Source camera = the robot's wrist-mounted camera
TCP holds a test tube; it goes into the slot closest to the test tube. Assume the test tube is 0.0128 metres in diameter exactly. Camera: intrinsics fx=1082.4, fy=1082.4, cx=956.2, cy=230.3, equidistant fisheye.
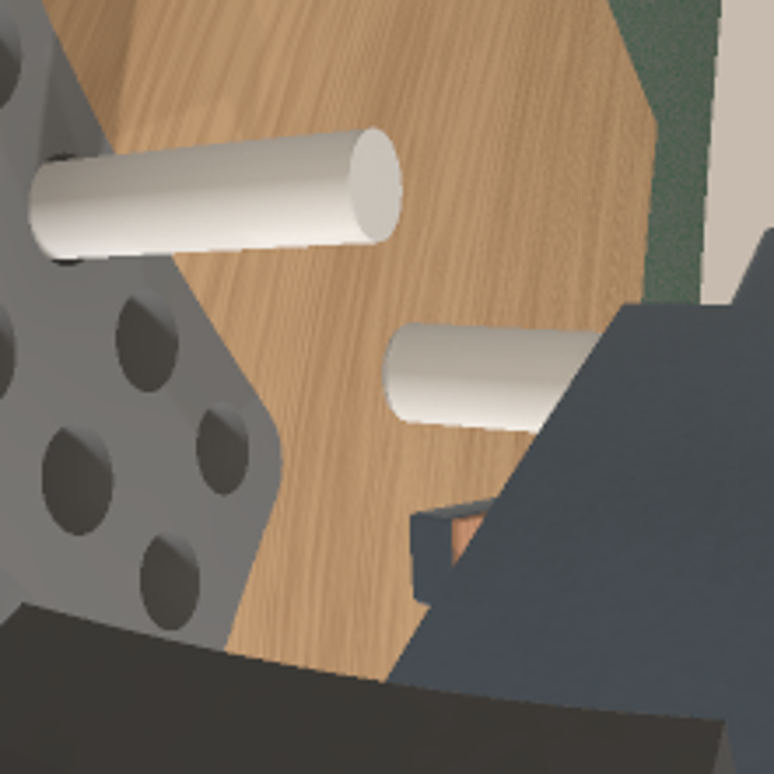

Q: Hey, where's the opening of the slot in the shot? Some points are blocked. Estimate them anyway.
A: (148, 340)
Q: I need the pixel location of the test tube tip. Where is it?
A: (403, 371)
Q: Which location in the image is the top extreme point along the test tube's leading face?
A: (404, 327)
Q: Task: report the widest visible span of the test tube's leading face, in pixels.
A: 89
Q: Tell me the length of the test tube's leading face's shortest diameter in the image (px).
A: 41
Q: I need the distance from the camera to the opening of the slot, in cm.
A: 17.0 cm
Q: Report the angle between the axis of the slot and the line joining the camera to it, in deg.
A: 49
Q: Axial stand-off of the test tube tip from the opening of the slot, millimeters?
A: 44 mm
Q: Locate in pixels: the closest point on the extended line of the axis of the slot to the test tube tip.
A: (399, 337)
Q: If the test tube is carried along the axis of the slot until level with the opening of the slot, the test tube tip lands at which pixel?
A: (152, 371)
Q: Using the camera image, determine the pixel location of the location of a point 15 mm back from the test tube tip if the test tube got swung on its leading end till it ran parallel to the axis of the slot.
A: (506, 370)
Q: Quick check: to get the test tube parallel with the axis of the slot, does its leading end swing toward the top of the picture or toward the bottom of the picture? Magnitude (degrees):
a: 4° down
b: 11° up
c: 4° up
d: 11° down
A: a
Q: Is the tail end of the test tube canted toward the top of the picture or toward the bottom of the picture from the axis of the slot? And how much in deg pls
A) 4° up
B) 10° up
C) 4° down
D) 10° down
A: C
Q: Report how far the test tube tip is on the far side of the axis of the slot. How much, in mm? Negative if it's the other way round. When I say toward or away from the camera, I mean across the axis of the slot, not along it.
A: 1
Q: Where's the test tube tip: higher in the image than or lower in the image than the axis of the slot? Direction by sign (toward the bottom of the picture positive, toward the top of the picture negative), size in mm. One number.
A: 4
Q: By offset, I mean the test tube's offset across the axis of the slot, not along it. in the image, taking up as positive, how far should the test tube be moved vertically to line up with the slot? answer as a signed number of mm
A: +4 mm
